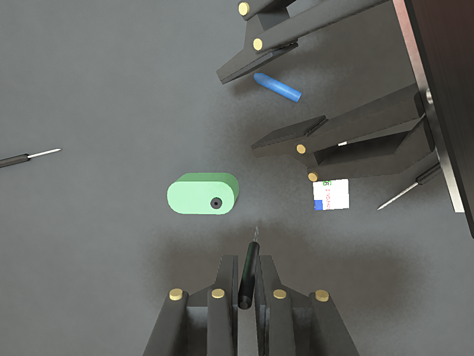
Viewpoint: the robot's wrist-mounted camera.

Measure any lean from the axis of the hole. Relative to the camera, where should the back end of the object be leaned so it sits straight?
Away from the camera
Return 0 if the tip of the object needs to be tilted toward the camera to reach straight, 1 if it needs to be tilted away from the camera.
0
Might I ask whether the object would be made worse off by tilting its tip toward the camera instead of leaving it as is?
No
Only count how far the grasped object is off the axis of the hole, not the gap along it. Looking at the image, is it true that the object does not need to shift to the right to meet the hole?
Yes
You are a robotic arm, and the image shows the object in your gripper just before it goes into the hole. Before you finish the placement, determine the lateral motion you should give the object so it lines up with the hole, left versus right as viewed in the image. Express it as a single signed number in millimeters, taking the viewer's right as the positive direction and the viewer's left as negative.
-32.6 mm
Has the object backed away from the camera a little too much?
Yes
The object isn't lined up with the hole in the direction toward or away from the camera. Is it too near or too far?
Too far
